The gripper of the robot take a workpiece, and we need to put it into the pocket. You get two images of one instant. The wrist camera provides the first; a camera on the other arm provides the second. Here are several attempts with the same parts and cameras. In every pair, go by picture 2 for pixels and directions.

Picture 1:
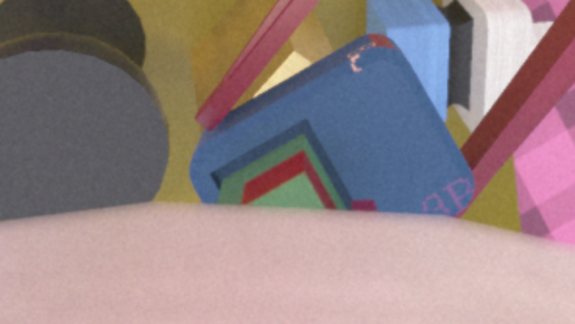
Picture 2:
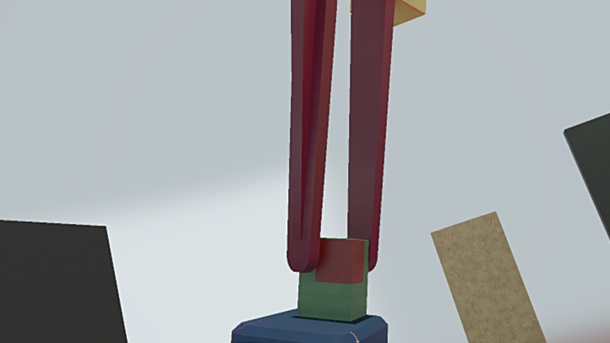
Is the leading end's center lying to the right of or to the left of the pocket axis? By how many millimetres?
0 mm
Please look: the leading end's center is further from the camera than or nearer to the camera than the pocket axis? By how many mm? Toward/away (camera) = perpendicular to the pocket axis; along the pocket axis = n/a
0 mm
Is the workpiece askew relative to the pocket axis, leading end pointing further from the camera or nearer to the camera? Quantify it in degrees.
0°
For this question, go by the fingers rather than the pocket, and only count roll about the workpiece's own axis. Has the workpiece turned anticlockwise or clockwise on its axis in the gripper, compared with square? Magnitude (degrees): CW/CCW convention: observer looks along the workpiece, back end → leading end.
Anticlockwise, 27°
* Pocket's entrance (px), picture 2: (333, 316)
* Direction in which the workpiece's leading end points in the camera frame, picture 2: [-0.05, 0.99, -0.13]

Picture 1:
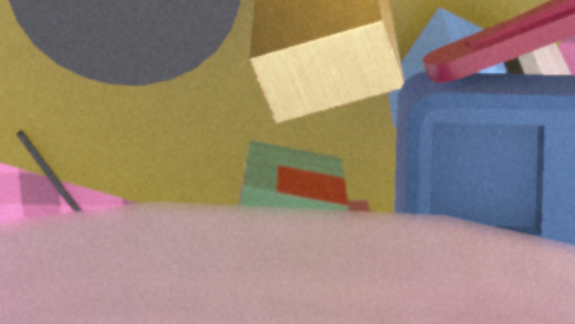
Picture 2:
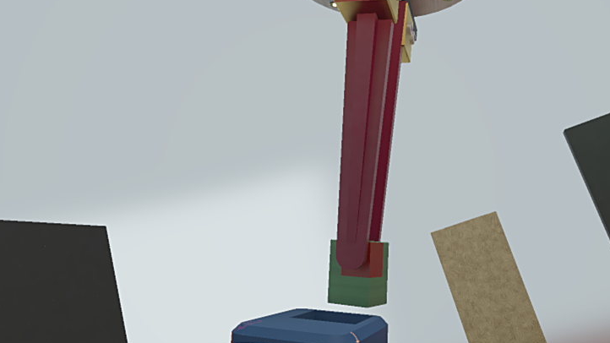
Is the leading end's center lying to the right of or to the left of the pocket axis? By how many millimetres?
Right, 7 mm
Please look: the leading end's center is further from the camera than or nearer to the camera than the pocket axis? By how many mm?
Further, 31 mm
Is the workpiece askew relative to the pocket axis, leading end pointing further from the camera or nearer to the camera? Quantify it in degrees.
0°
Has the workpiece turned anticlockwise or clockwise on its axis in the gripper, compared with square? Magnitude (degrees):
Clockwise, 13°
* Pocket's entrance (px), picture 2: (333, 316)
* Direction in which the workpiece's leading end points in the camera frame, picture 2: [-0.05, 0.99, -0.12]
